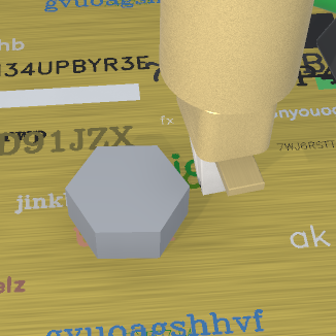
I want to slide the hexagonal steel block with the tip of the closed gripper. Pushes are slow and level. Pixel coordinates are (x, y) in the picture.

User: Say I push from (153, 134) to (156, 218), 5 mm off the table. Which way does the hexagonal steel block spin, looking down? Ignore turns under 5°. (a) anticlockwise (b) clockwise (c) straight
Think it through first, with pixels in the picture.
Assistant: In the picture, it goes mostly down.
The center of mass is at (127, 201). Projected to the push's height, it's at (128, 209).
The push's line passes right of the center of mass.
Pushing down, right of the center of mass, turns it clockwise.
Answer: b
